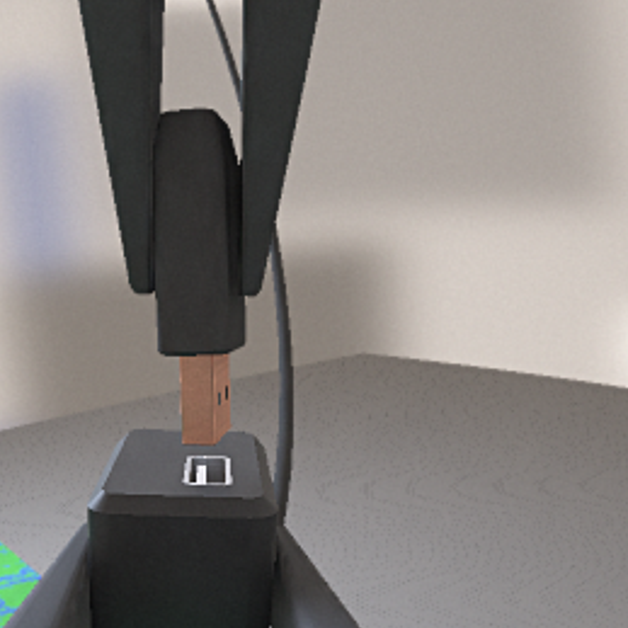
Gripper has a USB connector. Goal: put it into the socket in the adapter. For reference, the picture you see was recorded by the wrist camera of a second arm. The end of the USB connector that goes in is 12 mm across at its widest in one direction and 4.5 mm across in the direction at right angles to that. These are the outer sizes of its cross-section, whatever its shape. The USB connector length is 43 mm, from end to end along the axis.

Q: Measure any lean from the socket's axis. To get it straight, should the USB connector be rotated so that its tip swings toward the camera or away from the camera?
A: Away from the camera
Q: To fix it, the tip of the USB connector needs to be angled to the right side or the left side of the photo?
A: It needs to be angled to the left side.
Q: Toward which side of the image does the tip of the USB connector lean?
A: Right
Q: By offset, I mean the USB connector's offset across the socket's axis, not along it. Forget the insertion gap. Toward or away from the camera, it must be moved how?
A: Away from the camera
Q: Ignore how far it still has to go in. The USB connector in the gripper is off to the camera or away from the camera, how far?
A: To the camera, 3 mm.
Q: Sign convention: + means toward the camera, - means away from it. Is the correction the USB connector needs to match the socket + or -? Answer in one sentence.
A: The correction is -.
